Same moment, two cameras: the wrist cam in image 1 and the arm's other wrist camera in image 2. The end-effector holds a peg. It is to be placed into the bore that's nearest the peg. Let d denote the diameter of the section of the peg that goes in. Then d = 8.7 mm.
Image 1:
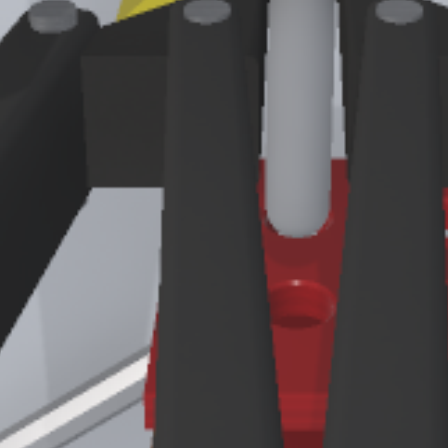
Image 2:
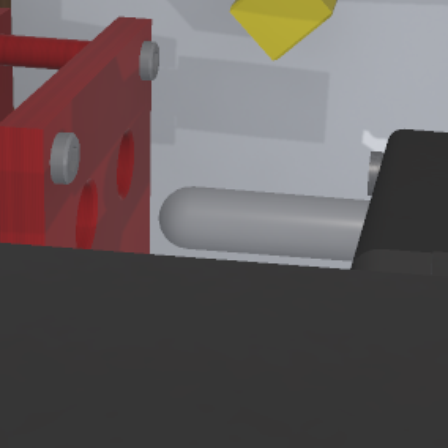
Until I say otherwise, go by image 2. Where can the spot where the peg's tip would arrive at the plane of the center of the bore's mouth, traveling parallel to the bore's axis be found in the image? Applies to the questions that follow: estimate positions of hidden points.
(93, 210)
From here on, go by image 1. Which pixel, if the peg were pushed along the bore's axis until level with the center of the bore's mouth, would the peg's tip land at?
(297, 290)
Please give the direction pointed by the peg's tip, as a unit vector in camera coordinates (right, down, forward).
[-0.02, 0.96, 0.29]
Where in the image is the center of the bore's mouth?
(296, 303)
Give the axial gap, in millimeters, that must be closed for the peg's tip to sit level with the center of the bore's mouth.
9.2 mm
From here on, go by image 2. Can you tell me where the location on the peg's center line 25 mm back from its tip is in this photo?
(340, 229)
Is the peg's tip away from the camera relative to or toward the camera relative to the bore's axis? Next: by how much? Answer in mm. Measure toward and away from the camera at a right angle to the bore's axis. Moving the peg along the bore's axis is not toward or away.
Away, 2.7 mm
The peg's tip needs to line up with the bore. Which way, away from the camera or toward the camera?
Toward
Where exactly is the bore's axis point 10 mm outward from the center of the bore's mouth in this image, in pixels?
(161, 223)
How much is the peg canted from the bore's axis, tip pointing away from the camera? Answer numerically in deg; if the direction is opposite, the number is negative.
-1.8
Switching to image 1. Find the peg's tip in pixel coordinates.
(297, 232)
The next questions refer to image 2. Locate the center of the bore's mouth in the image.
(87, 218)
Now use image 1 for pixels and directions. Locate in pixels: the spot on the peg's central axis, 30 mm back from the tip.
(301, 26)
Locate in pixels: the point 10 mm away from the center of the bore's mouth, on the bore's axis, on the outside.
(296, 239)
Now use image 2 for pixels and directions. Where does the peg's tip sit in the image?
(159, 215)
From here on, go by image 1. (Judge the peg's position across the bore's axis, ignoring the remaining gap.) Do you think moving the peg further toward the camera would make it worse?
No
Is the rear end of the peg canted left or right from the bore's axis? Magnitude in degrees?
Right, 1.2 degrees
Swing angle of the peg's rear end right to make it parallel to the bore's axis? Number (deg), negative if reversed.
-1.2
